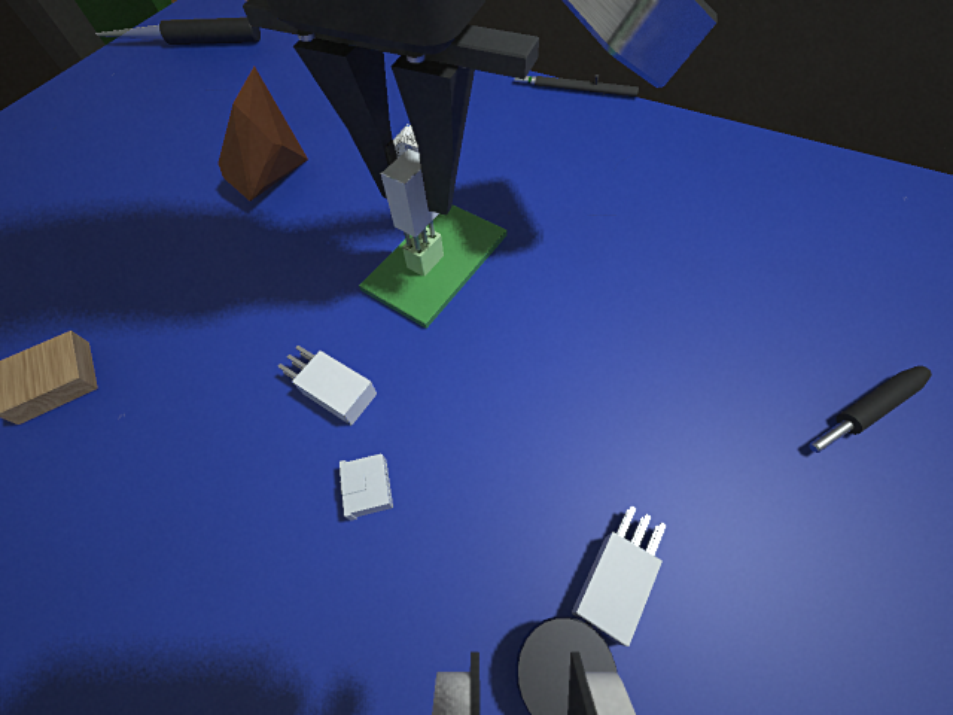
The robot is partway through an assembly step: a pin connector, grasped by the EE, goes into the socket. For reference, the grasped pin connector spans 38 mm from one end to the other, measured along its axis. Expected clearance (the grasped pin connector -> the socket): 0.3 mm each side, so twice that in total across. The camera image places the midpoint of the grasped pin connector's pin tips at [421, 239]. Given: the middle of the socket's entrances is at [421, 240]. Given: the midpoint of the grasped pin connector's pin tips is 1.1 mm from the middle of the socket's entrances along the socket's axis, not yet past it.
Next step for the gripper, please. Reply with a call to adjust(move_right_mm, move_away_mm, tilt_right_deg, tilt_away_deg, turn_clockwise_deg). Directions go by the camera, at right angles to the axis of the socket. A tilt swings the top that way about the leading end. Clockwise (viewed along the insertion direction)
adjust(0.1, 0.2, 0, 0, 0)
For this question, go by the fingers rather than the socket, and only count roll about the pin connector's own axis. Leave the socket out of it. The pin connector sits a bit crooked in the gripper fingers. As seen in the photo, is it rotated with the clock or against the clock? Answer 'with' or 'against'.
with
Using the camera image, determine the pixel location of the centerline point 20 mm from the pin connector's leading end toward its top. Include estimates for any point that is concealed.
[413, 203]
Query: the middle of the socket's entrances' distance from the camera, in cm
20.9 cm
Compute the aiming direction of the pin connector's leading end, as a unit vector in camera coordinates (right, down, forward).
[0.05, 0.49, 0.87]
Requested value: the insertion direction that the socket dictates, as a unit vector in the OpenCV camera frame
[0.05, 0.49, 0.87]
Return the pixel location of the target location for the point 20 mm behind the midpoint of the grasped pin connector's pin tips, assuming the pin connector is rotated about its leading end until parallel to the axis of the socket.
[413, 203]
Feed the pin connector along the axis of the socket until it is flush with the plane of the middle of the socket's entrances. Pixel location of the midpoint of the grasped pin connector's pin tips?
[421, 241]
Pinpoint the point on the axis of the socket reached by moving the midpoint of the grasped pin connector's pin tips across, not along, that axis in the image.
[421, 239]
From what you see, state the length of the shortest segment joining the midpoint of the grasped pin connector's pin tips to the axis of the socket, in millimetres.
0.2
